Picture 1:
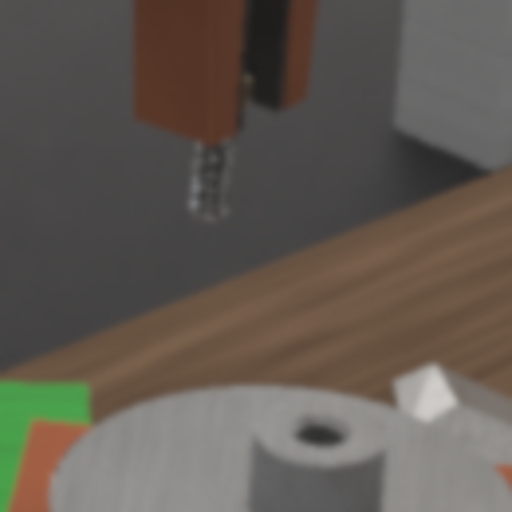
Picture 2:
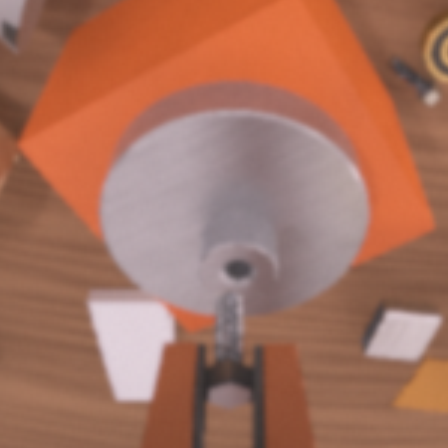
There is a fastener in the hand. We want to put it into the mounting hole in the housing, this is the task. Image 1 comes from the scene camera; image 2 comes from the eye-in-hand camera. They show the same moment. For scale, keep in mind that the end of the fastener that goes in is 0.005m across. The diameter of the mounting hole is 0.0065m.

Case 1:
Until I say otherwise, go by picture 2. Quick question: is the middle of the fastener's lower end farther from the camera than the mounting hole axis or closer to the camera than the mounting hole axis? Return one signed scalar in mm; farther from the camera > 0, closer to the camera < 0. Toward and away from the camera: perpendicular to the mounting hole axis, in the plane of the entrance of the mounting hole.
-19.4
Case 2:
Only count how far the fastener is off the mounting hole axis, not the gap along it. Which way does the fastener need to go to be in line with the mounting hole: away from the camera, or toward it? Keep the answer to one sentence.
It needs to go away from the camera.
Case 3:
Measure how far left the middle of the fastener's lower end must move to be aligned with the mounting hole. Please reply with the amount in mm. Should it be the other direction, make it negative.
-1.8
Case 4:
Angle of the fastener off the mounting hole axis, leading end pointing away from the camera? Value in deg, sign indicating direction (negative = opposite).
-2.8
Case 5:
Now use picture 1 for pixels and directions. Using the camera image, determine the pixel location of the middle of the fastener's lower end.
(207, 211)
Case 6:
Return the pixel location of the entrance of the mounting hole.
(320, 430)
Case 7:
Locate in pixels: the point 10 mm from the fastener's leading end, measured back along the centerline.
(215, 145)
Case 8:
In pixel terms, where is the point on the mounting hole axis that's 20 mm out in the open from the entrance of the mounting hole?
(330, 299)
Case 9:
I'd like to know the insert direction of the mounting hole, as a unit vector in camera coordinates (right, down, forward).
[-0.03, 0.93, 0.36]
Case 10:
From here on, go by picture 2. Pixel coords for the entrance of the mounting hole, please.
(238, 273)
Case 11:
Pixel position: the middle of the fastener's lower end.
(229, 299)
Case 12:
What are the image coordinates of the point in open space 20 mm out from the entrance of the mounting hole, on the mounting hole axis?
(237, 338)
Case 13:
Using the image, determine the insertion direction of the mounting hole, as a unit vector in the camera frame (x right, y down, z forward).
[0.00, -0.45, 0.89]
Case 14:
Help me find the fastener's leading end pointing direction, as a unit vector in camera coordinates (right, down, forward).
[-0.01, -0.50, 0.87]
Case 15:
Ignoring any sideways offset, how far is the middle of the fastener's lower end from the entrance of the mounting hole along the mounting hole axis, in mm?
27.2 mm
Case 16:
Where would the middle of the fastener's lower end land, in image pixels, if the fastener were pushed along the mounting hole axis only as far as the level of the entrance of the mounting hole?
(230, 208)
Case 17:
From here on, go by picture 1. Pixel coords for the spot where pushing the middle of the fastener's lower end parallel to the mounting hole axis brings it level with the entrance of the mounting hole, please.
(197, 387)
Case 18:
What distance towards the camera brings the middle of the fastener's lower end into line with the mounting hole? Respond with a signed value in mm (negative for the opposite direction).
9.1
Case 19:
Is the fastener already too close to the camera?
No
